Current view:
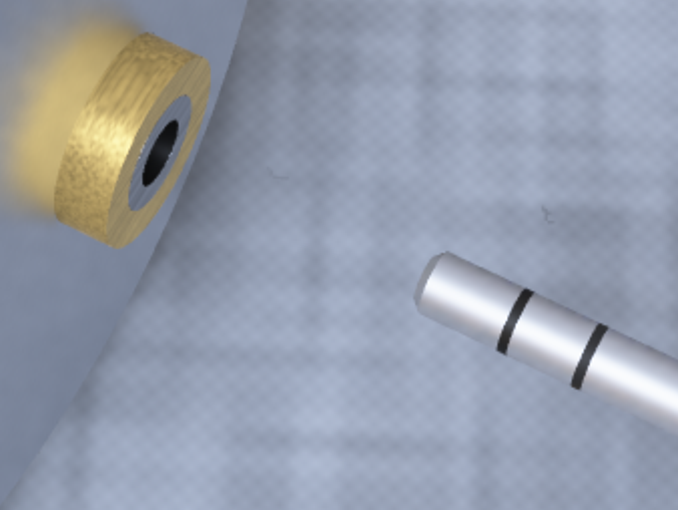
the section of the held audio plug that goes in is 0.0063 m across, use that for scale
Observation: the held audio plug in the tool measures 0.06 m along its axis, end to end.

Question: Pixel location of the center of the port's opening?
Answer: (159, 152)
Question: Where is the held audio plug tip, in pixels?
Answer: (424, 278)
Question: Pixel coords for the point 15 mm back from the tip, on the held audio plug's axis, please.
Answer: (570, 347)
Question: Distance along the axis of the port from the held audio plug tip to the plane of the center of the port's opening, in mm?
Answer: 28 mm
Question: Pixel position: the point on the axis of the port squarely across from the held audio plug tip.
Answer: (424, 278)
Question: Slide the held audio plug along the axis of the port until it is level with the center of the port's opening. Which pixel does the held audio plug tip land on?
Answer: (159, 152)
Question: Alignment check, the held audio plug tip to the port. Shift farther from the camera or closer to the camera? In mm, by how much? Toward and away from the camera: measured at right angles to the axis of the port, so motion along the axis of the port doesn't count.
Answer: 0 mm
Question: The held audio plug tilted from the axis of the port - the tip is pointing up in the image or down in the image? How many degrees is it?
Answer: 0°
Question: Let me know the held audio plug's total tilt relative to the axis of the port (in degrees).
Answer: 0
